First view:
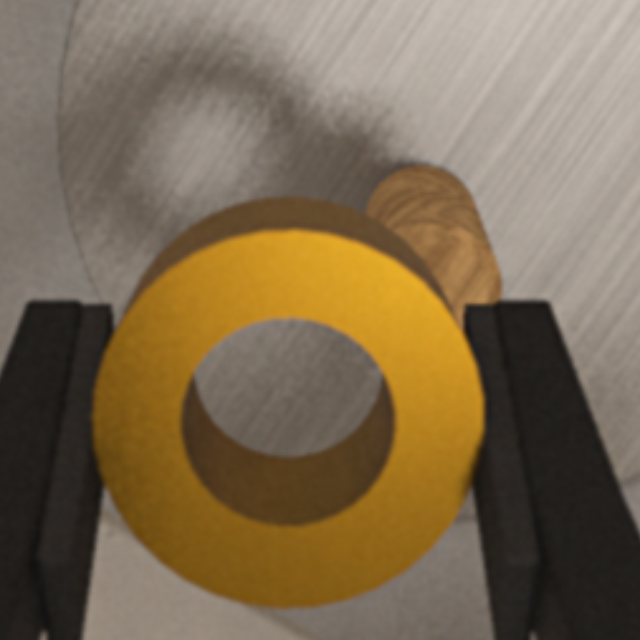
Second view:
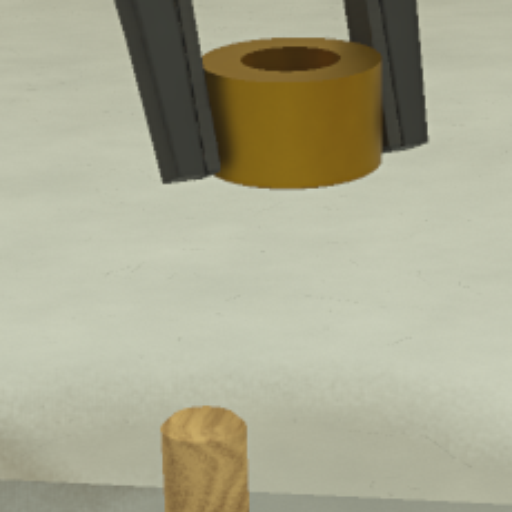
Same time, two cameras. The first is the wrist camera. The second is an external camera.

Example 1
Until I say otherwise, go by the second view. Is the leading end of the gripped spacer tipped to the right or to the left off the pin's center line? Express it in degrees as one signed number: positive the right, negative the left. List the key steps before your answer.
Leading end at (293, 162)
10 mm back along its center line: (291, 101)
If it were straight, that would be at (291, 100)
The difference has a component of 0.2 px to the left
At about 6.32 px/mm, that's 0.2 / 6.32 = 0.0 mm
Its tail end leans asin(0.0 / 10) = 0° that way
=> 0
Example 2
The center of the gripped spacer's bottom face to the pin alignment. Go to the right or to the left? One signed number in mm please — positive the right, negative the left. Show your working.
Leading end at (293, 162), pin at (203, 417)
Gap along the axis ≈ 43.3 mm
Pushed straight on, it lands at (298, 415)
Its miss has a component of 95.4 px to the right
Scale that way ≈ 5.9 px/mm
Offset = 95.4 / 5.9 = 16.2 mm
=> -16.2
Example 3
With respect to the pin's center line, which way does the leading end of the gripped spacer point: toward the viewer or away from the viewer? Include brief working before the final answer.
If it were straight, the gripped spacer would be seen about 77° from end-on
It's seen about 73° from end-on
Its tail end leans 77 - 73 = 4° toward the viewer, so its leading end points away from the viewer
=> away
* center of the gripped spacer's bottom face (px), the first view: (288, 365)
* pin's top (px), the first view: (436, 292)
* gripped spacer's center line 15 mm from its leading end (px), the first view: (288, 416)
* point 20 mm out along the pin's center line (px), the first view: (449, 349)
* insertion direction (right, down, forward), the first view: [0.03, -0.22, 0.98]
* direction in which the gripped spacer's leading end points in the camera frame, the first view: [0.00, -0.15, 0.99]
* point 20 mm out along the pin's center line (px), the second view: (198, 303)
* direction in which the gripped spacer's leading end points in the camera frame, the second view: [0.02, 0.88, 0.47]
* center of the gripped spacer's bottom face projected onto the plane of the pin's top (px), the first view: (299, 238)
